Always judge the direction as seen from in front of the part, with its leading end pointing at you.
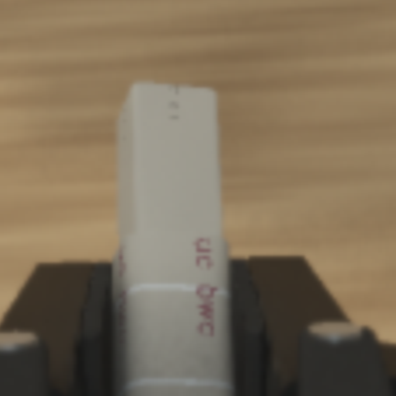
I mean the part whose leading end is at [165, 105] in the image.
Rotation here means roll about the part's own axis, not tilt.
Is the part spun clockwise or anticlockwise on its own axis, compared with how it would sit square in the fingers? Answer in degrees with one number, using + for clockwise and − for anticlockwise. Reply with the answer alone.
-13.9
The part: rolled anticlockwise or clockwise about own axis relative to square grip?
Anticlockwise
